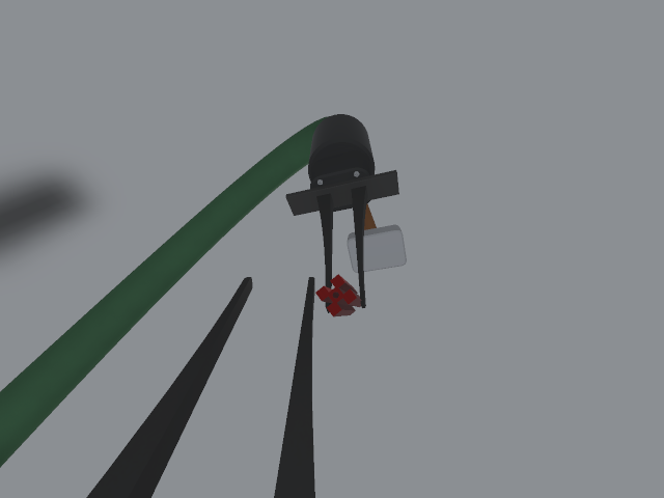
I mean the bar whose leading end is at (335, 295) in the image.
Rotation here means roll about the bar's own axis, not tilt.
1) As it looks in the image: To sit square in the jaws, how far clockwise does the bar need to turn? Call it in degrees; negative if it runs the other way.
+30
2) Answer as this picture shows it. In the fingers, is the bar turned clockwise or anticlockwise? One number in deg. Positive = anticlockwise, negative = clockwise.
+30
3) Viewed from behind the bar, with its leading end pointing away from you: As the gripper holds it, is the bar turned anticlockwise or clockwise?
clockwise
